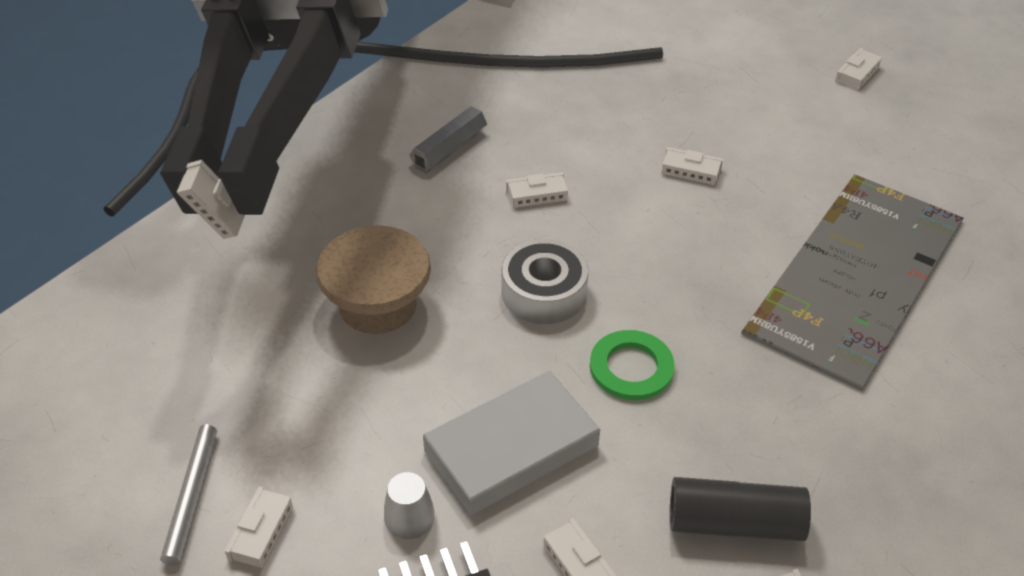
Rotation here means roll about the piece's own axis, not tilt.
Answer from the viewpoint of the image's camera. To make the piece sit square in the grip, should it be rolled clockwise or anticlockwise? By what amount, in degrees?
Clockwise, 18°
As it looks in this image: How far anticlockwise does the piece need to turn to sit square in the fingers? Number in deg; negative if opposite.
-18
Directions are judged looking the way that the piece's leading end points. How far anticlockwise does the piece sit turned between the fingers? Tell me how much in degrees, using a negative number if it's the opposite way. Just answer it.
-18
